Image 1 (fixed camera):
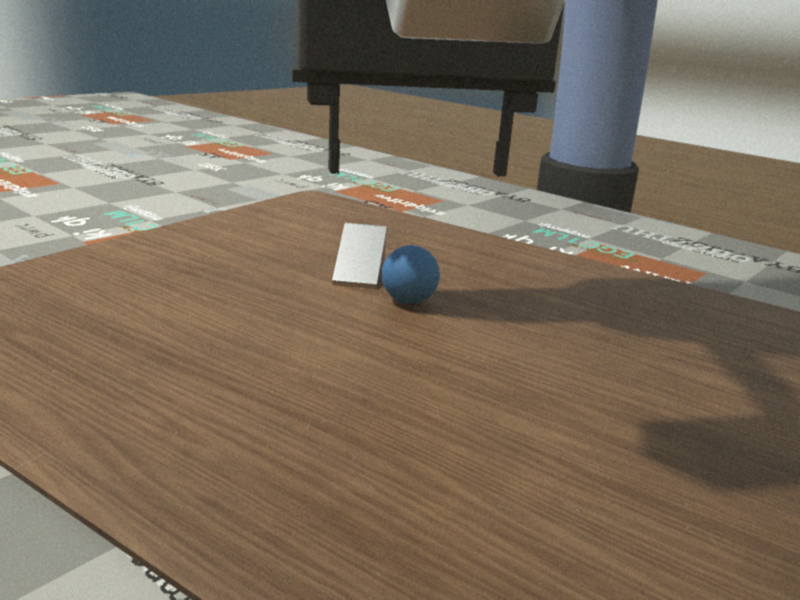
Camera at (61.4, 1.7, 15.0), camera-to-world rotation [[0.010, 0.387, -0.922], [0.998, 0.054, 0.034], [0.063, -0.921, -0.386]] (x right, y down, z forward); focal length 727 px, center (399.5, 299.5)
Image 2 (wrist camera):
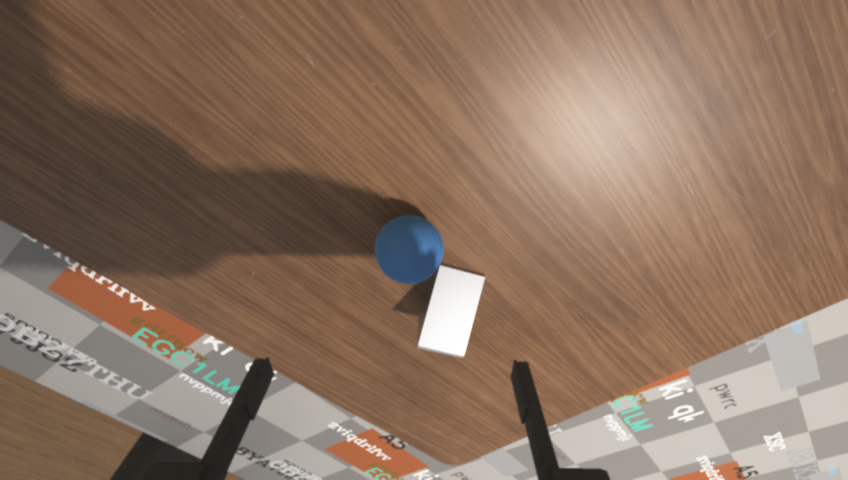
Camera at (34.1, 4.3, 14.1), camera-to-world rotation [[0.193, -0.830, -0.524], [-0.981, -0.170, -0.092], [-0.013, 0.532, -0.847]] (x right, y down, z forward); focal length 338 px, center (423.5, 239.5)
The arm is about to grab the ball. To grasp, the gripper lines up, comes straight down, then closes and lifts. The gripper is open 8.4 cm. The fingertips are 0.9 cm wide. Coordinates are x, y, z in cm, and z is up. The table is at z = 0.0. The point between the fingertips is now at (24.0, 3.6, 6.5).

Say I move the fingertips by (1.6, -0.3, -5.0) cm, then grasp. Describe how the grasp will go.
It's held firmly, and lifts cleanly.

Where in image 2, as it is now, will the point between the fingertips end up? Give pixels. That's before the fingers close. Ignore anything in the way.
(413, 251)
